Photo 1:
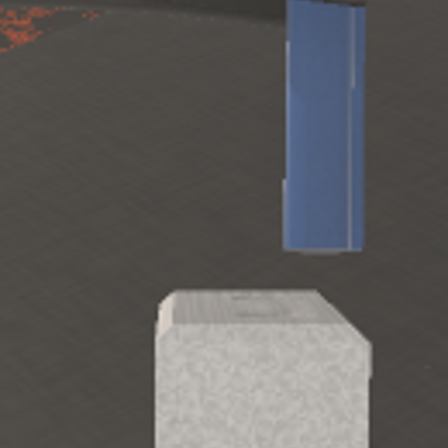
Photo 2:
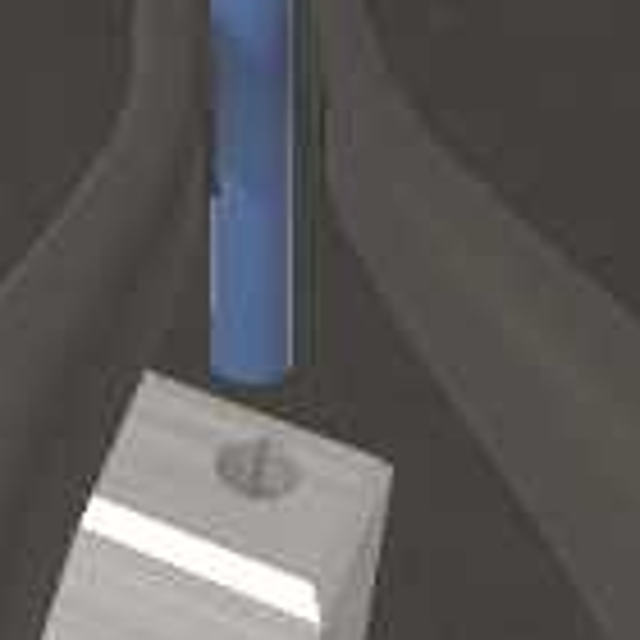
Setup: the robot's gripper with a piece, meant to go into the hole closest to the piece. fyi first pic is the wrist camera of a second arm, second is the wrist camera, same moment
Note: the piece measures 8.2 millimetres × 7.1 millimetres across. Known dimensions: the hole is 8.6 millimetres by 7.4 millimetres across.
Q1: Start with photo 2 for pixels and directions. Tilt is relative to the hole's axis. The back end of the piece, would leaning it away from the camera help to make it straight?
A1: No

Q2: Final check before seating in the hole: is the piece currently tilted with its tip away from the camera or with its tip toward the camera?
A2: It is tilted with its tip 3° toward the camera.

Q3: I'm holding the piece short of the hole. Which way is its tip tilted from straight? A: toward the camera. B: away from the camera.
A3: A

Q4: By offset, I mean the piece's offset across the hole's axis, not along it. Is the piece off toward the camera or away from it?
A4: away

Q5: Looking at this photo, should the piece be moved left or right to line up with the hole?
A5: It should be moved right.

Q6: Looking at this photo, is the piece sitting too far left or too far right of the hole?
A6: It's sitting too far left.

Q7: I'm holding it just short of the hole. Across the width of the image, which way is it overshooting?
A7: To the left.

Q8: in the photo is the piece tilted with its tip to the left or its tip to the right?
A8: right

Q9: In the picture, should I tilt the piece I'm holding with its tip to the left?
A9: Yes
